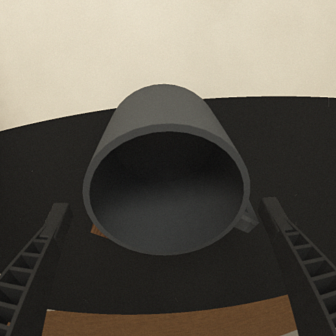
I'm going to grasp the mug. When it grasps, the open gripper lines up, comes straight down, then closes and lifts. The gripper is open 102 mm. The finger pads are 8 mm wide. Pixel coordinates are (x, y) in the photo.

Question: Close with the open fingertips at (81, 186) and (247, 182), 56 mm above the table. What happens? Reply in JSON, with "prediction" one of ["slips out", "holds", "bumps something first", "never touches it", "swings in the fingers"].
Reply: {"prediction": "holds"}
